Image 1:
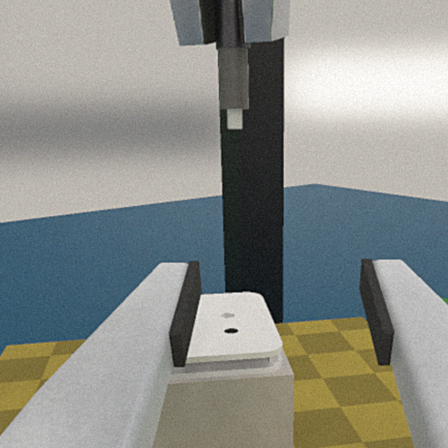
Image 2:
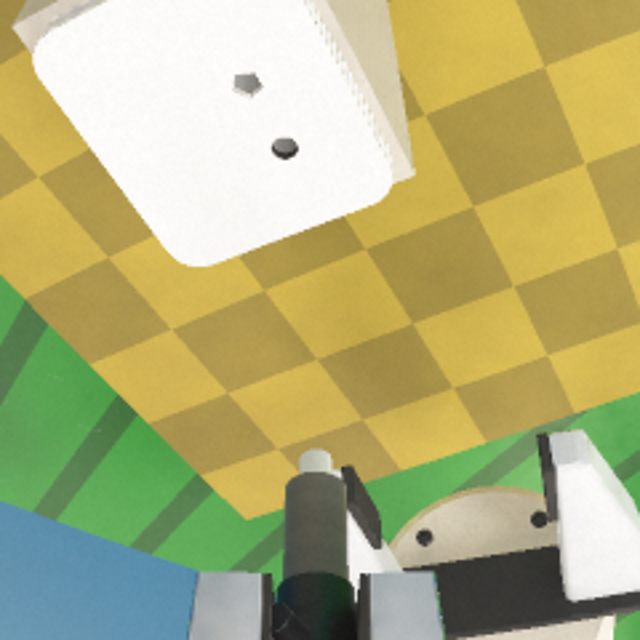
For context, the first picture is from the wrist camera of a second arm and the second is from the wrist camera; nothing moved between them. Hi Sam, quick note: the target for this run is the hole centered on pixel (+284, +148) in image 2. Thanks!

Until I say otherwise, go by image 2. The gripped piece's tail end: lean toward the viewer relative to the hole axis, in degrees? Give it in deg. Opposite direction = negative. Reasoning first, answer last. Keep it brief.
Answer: If it were straight, the gripped piece would be seen about 52° from end-on
It's seen about 51° from end-on
Its tail end leans 52 - 51 = 1° toward the viewer, so its leading end points away from the viewer
So: 1

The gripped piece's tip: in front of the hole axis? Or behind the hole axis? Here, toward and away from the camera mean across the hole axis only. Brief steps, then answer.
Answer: Image 2: leading end at x=315, y=458, hole at x=284, y=148
Image 1: leading end at x=235, y=128, hole at x=231, y=330
Let g be the gap along the axis, d the offset away from image 2's camera, and s the offset to the right in image 2
s ≈ 5.5 mm
In image 2 it looks 42.4 mm out along the axis: 0.55 g + 0.84 d - 0.02 s = 42.4
In image 1 it looks 60.4 mm out along the axis: 0.92 g - 0.36 d - 0.15 s = 60.4
Solving: g = 68.7 mm, d = 5.6 mm
So: Behind
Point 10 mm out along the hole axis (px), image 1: x=230, y=304
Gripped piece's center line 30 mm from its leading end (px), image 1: x=232, y=17
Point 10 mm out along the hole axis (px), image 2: x=283, y=178
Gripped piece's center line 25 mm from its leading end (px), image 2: x=315, y=613
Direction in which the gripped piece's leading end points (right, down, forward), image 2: [0.00, -0.74, 0.67]
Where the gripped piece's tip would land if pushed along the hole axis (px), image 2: x=313, y=174
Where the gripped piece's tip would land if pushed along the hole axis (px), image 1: x=239, y=339
